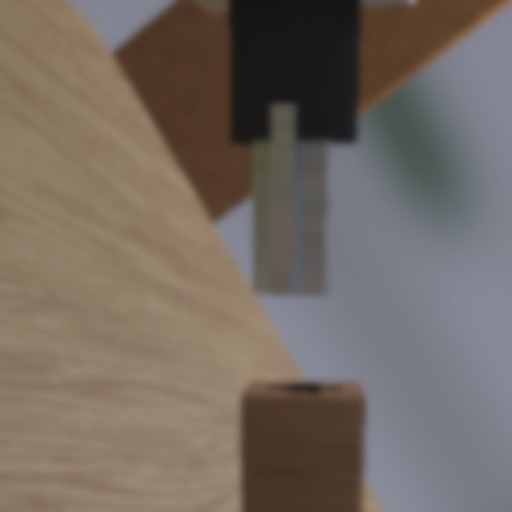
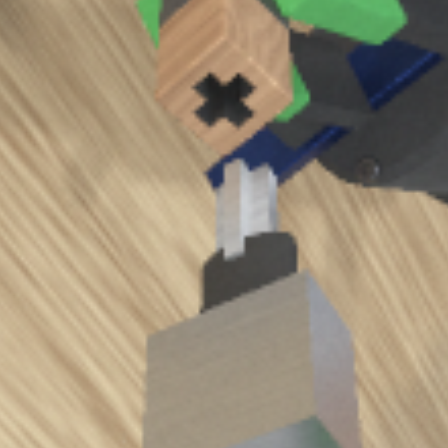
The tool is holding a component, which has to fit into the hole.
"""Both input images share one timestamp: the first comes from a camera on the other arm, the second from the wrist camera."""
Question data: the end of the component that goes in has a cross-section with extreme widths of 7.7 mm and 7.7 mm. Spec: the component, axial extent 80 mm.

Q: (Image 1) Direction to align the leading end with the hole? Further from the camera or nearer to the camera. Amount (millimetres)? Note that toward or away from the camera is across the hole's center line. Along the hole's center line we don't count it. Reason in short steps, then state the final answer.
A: Image 1: leading end at [291, 294], hole at [304, 387]
Image 2: leading end at [246, 181], hole at [224, 100]
Let g be the gap along the axis, d the offset away from image 1's camera, and s the offset to the right in image 1
s ≈ -1.5 mm
In image 1 it looks 9.6 mm out along the axis: 0.99 g + 0.12 d = 9.6
In image 2 it looks 2.9 mm across the axis (right is positive): -0.71 d + 0.7 s = 2.9
Solving: g = 10.4 mm, d = -5.6 mm
So: 5.6 mm further
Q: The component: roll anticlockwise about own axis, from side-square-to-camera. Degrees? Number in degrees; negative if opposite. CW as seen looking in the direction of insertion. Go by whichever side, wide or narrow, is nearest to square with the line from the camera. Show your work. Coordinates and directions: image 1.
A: Across its leading end, its midline runs from [256, 293] to [327, 295]
Square to the camera, that would run from [254, 294] to [328, 295]
So it's rolled about 16° clockwise
So: -16
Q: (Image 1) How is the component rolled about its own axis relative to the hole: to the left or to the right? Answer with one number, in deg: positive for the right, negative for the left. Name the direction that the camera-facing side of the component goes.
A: -14
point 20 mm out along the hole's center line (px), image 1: [307, 199]
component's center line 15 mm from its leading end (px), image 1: [293, 138]
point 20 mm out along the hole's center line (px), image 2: [224, 199]
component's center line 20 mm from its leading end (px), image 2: [248, 288]
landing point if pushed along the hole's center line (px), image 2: [245, 132]
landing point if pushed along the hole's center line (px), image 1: [290, 393]
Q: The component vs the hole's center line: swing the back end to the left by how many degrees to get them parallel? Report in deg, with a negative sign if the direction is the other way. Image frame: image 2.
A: 0
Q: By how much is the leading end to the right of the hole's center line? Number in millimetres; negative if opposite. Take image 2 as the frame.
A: 2.8
